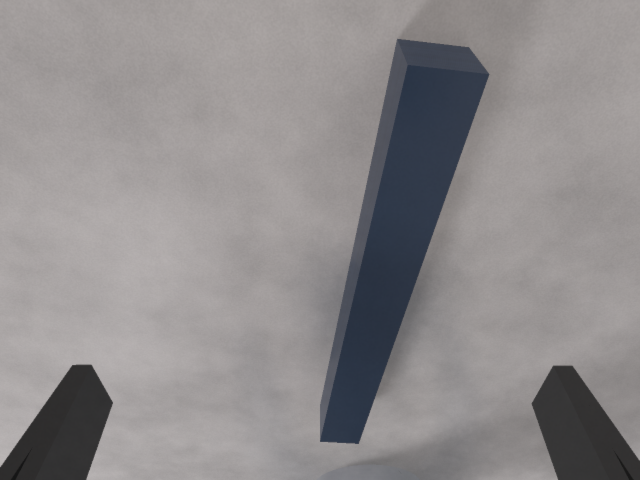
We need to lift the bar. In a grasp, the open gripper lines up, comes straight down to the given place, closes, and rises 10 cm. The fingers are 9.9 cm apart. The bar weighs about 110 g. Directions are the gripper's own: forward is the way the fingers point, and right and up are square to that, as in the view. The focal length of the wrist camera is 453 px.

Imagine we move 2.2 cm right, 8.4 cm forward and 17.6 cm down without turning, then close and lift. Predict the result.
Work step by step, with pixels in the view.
Open fingertips: (278, 421) and (438, 421)
Their height above the table: 1.1 cm
Way in: clear.
The fingers overlap it by 1.2 cm from their tips.
Width at the pads: 2.3 cm
Once gripped, the pads press on it head-on.
Weight: about 110 g
Center of mass: (372, 303), 10.9 cm horizontally from the middle of where it's gripped
The pads can hold that.
Answer: It's held firmly, and lifts cleanly.

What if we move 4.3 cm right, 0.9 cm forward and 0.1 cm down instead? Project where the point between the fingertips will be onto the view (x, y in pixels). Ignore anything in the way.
(500, 355)

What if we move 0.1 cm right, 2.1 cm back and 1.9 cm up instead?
(325, 437)

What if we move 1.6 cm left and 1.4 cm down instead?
(258, 415)
